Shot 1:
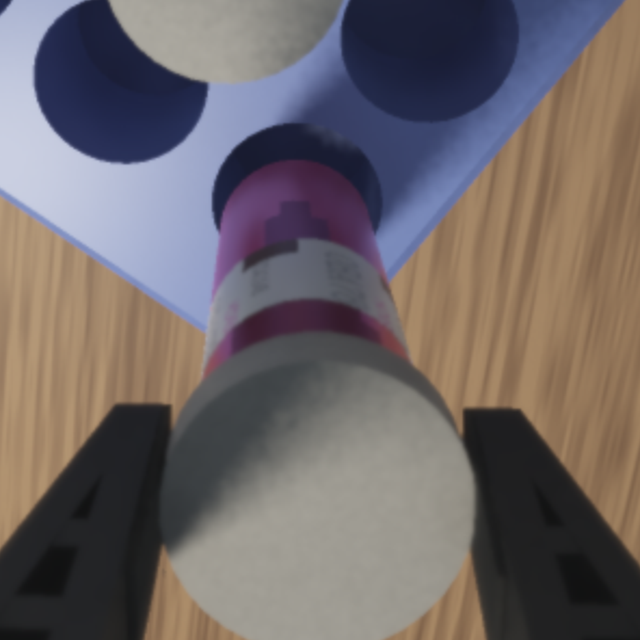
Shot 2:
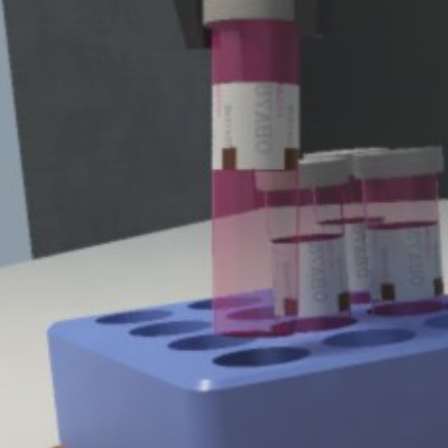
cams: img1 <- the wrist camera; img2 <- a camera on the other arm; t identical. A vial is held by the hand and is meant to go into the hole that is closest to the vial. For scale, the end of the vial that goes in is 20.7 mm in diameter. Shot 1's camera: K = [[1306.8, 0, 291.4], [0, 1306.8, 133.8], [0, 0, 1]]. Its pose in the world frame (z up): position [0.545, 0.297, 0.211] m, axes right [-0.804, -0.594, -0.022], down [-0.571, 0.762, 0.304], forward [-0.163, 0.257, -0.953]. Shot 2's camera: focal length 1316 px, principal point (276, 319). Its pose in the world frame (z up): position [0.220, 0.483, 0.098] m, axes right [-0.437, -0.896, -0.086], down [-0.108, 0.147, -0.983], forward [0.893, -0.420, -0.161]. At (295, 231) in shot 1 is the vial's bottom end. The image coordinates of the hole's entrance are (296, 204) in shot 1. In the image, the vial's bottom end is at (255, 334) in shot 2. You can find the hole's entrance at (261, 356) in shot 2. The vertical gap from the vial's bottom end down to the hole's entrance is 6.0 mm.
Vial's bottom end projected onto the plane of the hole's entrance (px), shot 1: (296, 215)
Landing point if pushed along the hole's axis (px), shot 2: (257, 358)
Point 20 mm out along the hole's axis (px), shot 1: (294, 259)
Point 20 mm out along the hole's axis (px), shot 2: (254, 275)
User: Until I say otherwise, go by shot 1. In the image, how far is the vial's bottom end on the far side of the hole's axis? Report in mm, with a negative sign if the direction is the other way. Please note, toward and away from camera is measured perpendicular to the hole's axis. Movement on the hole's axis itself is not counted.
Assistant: 1.7
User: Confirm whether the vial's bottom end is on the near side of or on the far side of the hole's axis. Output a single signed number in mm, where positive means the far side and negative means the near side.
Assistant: 1.7
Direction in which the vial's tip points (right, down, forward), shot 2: [0.00, 1.00, 0.09]
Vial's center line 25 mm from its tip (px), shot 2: (255, 231)
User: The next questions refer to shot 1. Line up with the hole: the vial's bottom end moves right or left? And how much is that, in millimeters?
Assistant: 0.0 mm
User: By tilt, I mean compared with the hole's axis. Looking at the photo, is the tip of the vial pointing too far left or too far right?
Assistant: It's pointing too far left.
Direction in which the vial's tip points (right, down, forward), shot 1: [-0.02, -0.20, 0.98]
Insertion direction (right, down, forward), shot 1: [0.02, -0.30, 0.95]
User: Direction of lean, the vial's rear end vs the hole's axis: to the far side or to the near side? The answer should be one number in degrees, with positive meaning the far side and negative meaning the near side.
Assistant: -6
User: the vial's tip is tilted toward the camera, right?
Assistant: no
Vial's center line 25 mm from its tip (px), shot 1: (300, 288)
